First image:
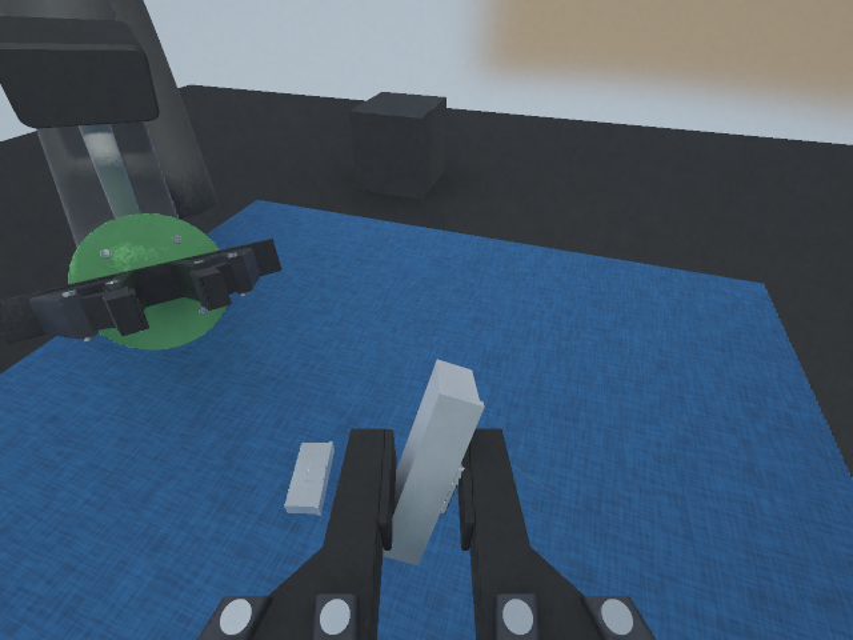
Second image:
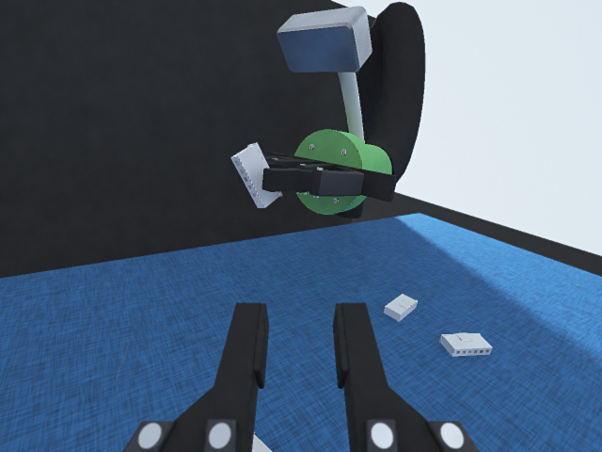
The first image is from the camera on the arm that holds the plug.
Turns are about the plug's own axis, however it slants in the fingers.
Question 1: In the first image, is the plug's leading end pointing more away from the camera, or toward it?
Away
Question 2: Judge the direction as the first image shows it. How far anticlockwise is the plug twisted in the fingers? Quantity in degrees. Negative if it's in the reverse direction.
-18
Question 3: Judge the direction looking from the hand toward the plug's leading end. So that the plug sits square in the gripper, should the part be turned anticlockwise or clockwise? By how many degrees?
Anticlockwise, 18°
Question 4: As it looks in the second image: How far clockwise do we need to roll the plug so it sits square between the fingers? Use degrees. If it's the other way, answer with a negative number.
18
